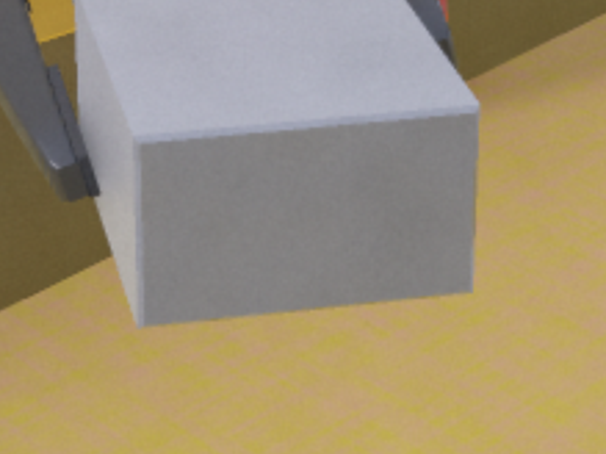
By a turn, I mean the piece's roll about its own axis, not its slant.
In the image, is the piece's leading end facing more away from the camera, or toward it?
Toward

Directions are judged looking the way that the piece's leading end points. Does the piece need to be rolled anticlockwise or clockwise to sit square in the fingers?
Clockwise
